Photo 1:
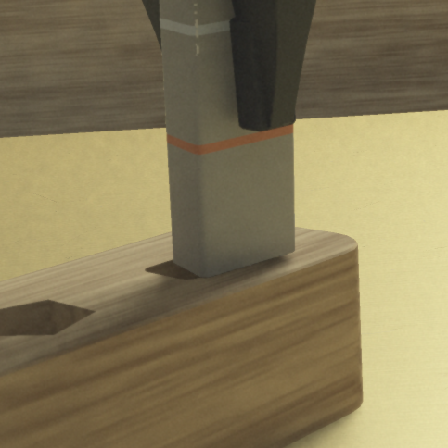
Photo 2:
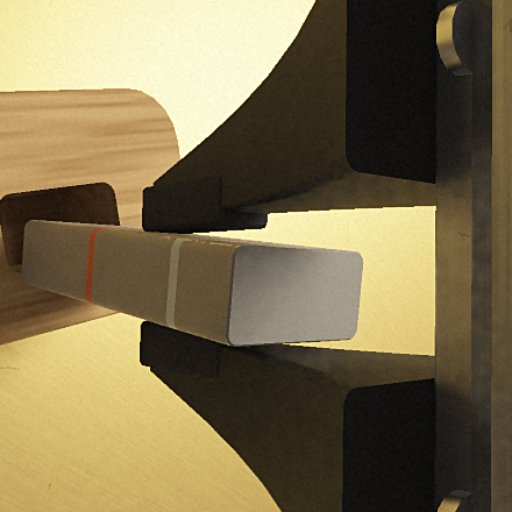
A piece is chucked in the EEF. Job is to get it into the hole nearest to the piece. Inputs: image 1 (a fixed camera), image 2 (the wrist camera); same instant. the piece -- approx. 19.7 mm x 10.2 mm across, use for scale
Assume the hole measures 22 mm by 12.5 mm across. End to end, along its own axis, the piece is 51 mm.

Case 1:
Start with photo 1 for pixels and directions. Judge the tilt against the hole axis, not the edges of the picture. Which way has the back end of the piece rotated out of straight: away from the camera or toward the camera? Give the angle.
Toward the camera, 7.2°
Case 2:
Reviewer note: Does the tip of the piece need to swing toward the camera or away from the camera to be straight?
The tip needs to swing 7.2° toward the camera.
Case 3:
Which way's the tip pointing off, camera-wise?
Away from the camera.
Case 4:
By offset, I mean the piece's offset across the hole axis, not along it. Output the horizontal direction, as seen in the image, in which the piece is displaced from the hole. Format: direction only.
right
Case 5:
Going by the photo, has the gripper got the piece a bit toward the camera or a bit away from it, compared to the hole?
A bit toward the camera, 2.7 mm.
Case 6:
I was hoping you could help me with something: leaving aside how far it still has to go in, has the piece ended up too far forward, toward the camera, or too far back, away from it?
forward
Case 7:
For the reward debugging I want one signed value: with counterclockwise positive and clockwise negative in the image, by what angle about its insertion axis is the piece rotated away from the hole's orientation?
-11.7°
